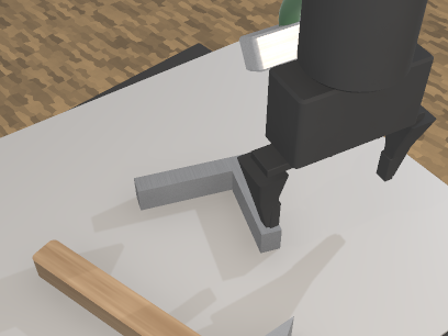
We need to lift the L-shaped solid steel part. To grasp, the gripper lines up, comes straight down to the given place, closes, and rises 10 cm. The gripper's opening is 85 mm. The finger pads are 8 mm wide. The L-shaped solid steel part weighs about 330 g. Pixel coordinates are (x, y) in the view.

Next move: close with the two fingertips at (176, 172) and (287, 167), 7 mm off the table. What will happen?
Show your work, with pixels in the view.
Way in: clear.
The fingers overlap it by 13 mm from their tips.
They meet a corner or a slope.
That's too steep for friction to hold.
Answer: It slips out as the fingers close.
